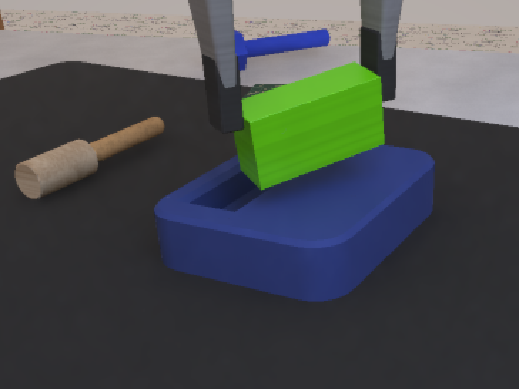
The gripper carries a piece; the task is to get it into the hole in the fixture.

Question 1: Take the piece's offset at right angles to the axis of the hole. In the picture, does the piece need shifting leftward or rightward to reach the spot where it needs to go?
It needs shifting leftward.
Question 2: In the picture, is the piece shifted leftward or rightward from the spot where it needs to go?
It's shifted rightward.
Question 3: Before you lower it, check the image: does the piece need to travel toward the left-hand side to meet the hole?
Yes
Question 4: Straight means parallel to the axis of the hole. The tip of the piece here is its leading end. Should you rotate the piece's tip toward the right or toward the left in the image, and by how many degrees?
Toward the left, 4.5°
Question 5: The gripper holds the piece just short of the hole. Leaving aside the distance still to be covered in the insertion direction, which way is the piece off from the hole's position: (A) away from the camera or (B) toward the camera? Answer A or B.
B
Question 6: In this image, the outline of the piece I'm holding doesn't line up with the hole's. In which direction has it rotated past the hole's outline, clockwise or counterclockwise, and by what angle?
Clockwise, 33.4°.
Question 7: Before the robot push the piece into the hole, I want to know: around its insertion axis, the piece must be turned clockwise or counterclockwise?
Counterclockwise
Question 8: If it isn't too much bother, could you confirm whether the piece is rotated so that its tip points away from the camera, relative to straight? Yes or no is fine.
Yes
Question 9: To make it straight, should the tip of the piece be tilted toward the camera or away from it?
The tip should be tilted 8.9° toward the camera.
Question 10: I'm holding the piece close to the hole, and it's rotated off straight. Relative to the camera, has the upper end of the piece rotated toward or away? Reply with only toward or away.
toward
